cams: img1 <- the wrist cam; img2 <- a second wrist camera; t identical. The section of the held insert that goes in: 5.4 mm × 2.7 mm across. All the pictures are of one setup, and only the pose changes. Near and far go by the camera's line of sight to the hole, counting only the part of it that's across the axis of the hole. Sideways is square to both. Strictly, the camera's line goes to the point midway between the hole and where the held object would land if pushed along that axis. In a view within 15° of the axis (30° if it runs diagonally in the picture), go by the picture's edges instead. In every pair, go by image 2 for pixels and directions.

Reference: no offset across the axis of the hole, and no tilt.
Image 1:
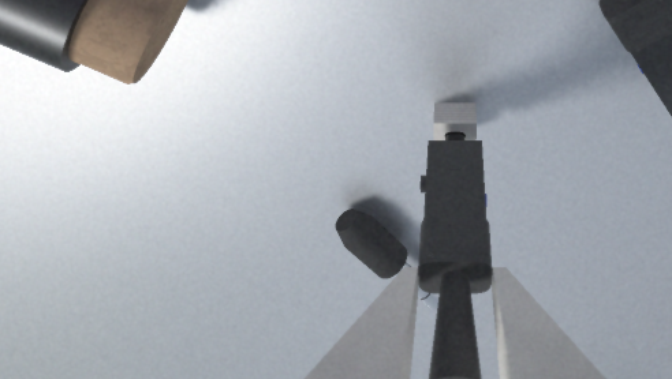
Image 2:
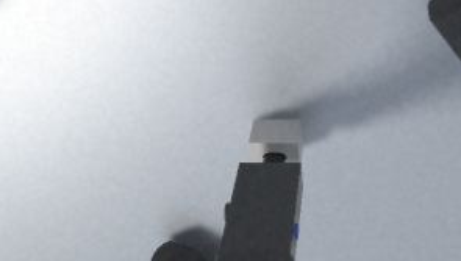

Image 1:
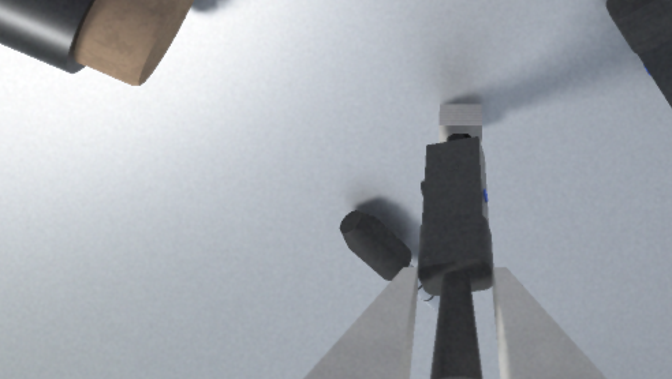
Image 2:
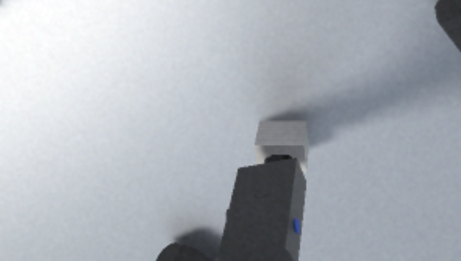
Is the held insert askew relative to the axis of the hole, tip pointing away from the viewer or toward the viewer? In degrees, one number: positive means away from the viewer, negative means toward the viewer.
0
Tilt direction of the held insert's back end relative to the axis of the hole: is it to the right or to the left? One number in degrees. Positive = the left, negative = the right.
0
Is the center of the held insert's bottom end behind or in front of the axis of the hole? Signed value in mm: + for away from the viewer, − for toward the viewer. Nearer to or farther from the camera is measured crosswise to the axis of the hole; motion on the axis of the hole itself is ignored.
+0.3
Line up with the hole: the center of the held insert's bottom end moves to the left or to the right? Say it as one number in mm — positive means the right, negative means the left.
+1.3
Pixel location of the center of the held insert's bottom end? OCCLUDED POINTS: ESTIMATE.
(275, 159)
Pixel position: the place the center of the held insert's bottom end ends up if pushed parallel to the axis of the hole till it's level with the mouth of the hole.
(275, 159)
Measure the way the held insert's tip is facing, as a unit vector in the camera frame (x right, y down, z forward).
[0.00, -0.60, 0.80]

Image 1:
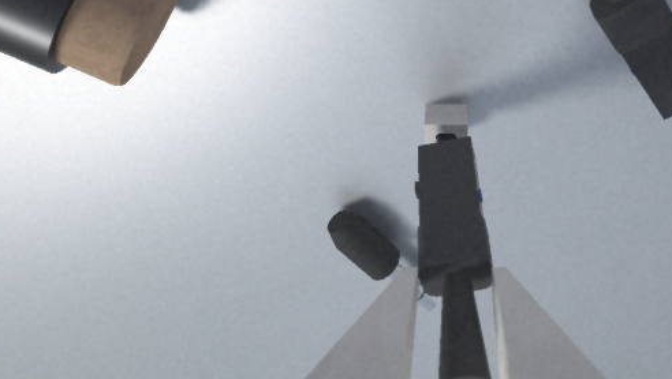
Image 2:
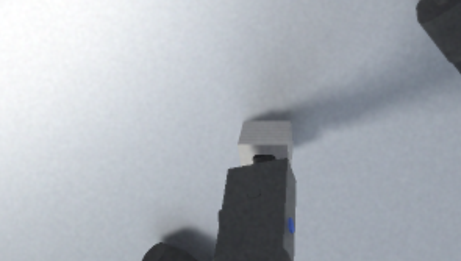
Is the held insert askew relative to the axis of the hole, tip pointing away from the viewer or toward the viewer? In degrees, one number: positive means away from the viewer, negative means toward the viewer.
+1
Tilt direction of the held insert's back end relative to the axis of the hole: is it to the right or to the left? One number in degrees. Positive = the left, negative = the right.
-4
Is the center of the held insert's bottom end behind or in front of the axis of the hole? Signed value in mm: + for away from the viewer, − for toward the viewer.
0.0
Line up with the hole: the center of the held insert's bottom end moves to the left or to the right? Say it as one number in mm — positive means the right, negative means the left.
0.0
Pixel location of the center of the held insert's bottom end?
(264, 160)
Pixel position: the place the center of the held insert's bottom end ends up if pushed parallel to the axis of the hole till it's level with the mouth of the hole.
(264, 159)
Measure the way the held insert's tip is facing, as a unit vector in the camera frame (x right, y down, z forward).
[-0.06, -0.59, 0.80]

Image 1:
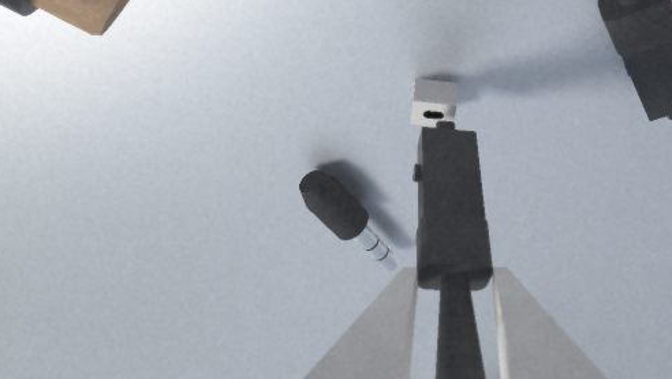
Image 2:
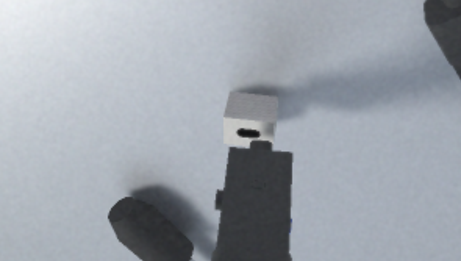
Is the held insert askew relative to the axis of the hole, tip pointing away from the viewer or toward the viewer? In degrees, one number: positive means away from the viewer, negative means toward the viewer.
0
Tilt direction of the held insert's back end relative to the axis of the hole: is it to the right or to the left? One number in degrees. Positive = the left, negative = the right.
-4
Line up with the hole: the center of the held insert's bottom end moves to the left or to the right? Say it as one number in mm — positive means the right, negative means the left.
-3.4
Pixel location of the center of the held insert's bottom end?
(261, 143)
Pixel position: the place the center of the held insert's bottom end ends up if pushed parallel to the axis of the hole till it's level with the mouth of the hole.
(262, 135)
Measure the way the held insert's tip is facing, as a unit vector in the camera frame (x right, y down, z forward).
[-0.06, -0.69, 0.72]

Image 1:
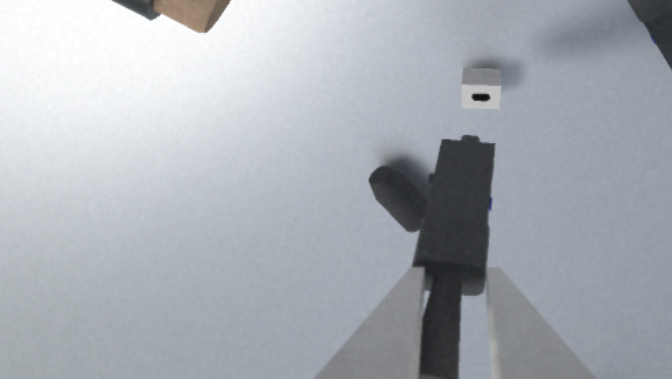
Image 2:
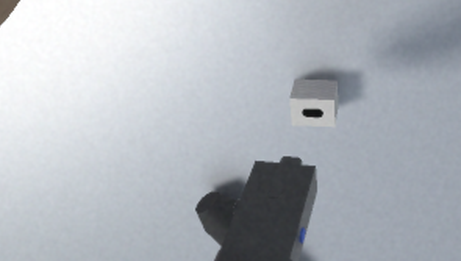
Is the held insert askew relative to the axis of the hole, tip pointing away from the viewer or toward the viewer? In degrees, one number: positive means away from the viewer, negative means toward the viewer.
-1
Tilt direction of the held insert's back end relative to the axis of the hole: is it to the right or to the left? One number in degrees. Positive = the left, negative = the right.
+4
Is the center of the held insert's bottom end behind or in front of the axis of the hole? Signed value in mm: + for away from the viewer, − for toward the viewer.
-0.6
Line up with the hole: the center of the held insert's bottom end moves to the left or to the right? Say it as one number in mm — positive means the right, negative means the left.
+2.6
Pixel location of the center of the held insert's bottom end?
(291, 160)
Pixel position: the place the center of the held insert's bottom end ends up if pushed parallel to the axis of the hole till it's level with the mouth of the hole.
(303, 109)
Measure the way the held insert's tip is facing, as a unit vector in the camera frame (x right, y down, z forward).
[0.13, -0.59, 0.80]

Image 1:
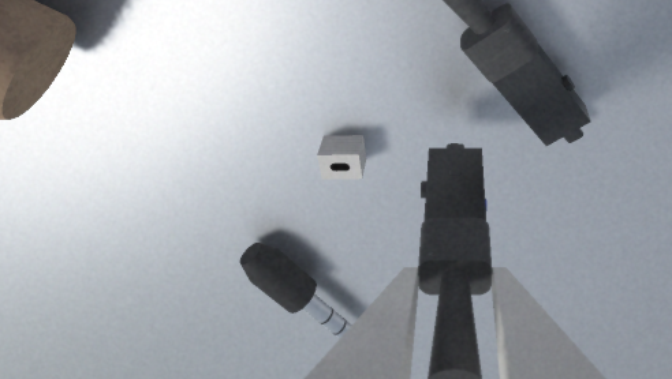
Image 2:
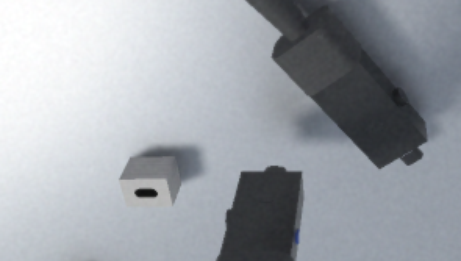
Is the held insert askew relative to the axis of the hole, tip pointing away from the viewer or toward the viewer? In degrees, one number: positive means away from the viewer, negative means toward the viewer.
0
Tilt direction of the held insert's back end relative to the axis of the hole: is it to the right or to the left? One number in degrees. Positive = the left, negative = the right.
0
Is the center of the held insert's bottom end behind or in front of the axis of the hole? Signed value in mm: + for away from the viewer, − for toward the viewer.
-18.8
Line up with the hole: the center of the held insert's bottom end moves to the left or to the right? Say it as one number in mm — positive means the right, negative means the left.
-28.3
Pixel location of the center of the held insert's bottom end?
(275, 170)
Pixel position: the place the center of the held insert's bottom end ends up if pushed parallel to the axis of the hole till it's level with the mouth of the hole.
(275, 169)
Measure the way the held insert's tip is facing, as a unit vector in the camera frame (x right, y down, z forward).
[0.00, -0.53, 0.85]
